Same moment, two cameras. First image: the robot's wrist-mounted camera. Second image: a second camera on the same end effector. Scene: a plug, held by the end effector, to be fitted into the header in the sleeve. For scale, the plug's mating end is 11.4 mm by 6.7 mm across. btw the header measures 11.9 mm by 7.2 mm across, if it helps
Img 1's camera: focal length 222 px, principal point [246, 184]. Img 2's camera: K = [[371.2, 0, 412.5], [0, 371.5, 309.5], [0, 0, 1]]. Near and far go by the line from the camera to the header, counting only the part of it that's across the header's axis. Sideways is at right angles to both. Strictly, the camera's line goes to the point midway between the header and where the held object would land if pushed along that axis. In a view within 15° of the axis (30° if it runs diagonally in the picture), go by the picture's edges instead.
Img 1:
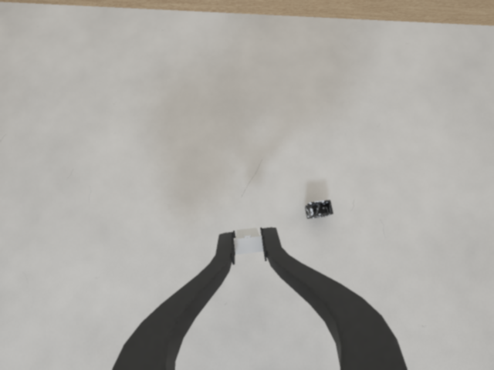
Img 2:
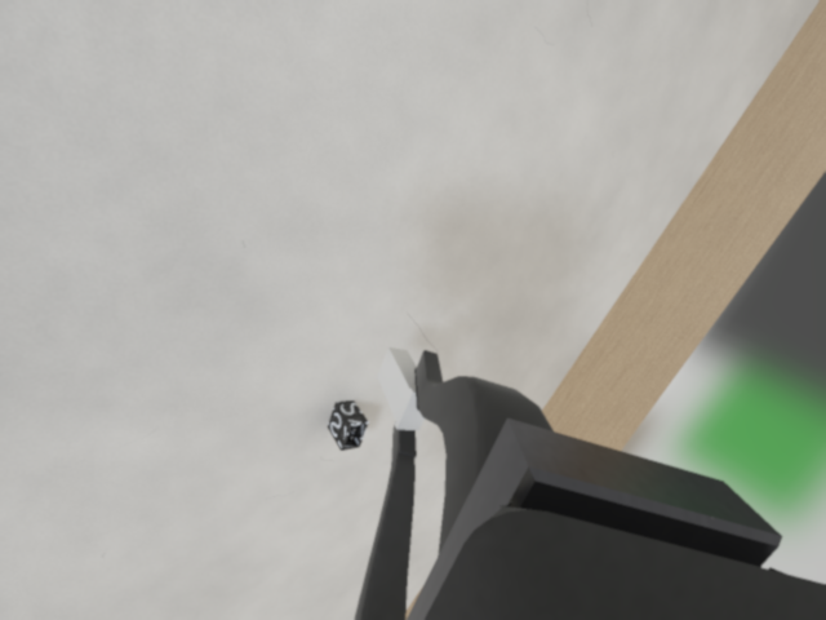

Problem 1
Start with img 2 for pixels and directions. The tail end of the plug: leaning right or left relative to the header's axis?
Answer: left
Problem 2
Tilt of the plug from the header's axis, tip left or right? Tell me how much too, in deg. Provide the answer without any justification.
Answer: right, 11°
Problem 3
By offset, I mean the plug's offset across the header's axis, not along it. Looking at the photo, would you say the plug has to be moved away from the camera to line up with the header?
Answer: Yes
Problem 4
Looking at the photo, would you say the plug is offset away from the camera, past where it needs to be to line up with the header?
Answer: No
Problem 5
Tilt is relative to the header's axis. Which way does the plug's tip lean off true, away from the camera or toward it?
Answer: Away
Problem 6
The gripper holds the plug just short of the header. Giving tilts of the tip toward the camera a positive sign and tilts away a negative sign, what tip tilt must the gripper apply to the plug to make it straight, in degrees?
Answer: +8°
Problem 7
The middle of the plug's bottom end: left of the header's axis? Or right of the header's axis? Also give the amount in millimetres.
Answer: right, 26.7 mm
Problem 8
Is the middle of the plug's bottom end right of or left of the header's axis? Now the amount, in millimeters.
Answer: right, 26.7 mm
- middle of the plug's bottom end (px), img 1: [247, 234]
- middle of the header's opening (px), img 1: [321, 208]
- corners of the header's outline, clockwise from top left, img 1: [311, 203], [329, 201], [331, 212], [313, 214]
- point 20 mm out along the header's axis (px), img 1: [330, 203]
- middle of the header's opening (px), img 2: [354, 436]
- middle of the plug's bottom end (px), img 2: [391, 362]
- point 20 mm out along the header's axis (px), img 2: [376, 471]
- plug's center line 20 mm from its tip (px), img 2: [411, 402]
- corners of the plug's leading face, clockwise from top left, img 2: [388, 346], [406, 349], [395, 377], [377, 375]
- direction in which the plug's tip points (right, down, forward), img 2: [-0.33, -0.45, 0.83]
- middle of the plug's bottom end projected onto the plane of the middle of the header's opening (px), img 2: [364, 333]
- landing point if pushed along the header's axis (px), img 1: [248, 235]
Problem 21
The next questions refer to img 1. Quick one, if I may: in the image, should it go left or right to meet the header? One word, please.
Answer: right
